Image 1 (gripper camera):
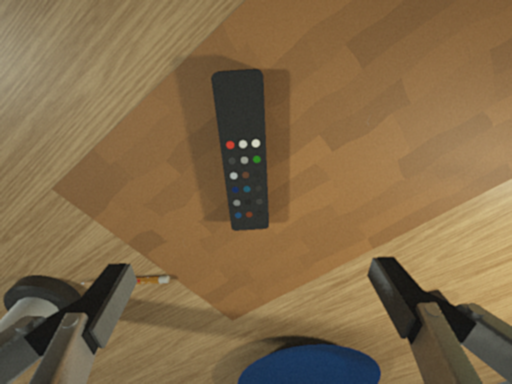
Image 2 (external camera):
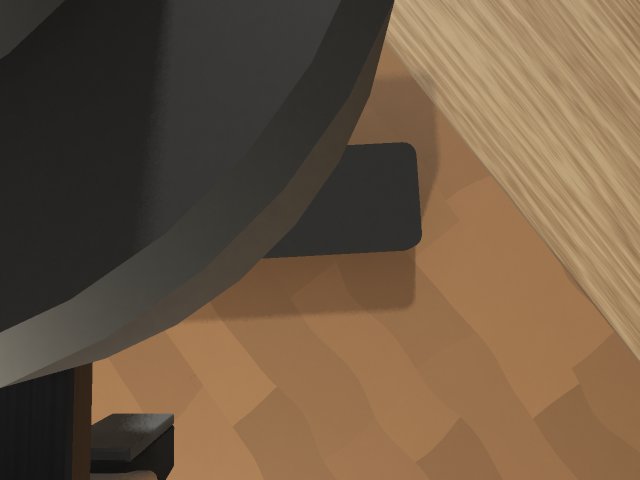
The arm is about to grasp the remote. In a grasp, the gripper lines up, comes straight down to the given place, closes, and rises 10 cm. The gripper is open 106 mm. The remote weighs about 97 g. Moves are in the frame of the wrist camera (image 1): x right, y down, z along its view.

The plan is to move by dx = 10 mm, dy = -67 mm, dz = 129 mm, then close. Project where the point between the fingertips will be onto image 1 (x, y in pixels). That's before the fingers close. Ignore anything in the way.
(265, 159)

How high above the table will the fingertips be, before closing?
14 mm

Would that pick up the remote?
Yes.
